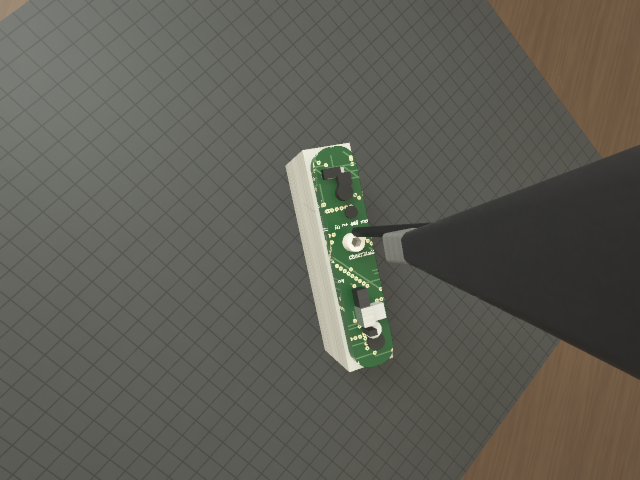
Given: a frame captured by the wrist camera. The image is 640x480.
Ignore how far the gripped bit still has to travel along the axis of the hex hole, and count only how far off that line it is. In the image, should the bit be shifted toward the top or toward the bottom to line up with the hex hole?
Toward the bottom
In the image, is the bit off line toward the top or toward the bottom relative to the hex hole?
Toward the top
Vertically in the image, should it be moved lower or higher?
Lower
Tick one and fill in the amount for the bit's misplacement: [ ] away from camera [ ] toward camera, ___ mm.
Toward camera, 1 mm
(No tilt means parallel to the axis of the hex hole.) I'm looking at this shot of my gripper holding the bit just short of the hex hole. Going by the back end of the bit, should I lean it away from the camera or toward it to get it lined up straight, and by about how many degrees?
Away from the camera, 6°
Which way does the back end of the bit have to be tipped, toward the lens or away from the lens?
Away from the lens
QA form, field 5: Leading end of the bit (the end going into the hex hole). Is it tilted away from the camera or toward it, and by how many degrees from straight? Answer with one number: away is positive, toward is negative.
6°
